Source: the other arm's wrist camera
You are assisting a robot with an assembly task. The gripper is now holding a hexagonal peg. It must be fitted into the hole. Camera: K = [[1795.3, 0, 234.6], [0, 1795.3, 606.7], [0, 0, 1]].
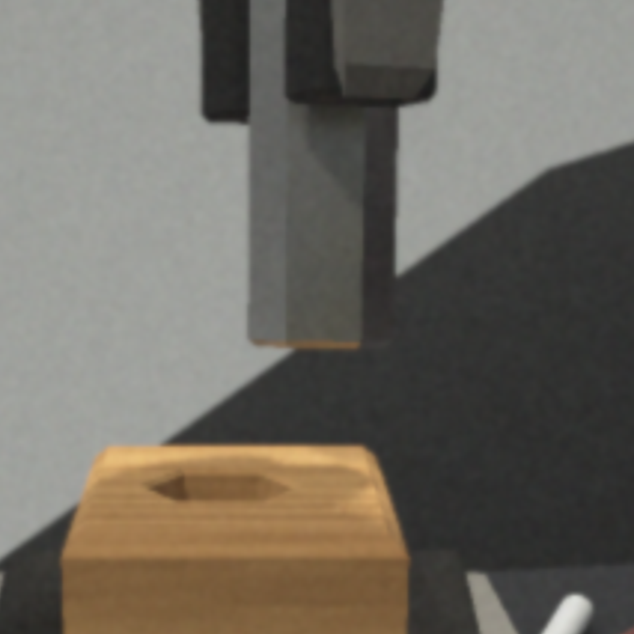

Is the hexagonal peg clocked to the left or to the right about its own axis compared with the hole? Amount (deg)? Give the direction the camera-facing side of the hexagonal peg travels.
Left, 1°
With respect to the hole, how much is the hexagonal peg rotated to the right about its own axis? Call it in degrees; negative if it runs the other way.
-1
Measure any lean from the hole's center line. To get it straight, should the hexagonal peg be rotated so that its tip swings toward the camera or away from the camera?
Away from the camera
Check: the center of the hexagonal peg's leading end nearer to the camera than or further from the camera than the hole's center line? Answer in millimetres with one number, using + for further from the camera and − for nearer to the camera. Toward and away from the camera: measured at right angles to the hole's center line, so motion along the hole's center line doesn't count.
+6
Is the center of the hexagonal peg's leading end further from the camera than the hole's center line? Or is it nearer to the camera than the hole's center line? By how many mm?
Further, 6 mm
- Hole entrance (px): (220, 484)
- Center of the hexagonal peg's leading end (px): (320, 346)
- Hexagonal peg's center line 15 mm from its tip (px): (323, 142)
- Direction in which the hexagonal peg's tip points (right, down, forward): [-0.01, 0.98, 0.18]
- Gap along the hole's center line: 9 mm
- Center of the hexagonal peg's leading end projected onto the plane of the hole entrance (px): (318, 467)
